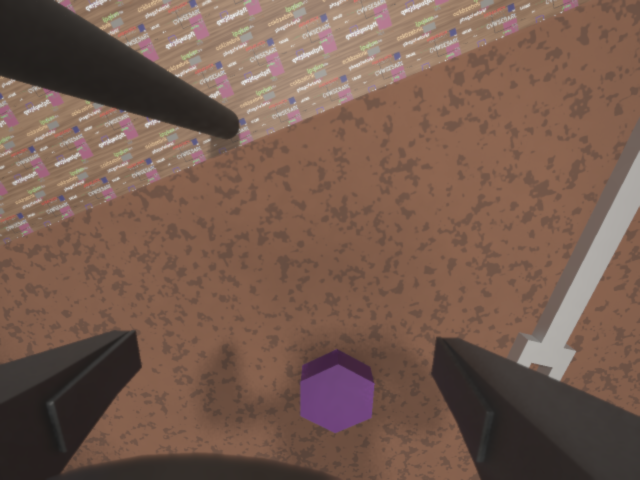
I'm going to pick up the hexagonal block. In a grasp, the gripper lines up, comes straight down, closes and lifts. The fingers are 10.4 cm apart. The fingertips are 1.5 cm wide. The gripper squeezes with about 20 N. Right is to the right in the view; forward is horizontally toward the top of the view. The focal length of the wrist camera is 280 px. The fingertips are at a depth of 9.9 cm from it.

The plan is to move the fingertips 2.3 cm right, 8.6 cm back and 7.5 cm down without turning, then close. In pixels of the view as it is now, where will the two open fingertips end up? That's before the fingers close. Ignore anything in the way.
(261, 389) and (412, 393)

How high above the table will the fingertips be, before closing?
0.9 cm

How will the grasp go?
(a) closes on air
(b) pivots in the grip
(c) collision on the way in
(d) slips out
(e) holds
e

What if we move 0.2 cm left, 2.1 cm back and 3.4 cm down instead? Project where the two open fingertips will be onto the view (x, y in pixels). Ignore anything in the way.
(187, 341) and (398, 346)

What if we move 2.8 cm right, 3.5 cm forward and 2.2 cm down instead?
(231, 238) and (492, 243)

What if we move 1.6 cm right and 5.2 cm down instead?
(231, 287) and (426, 291)

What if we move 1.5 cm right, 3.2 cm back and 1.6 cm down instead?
(208, 389) and (446, 395)
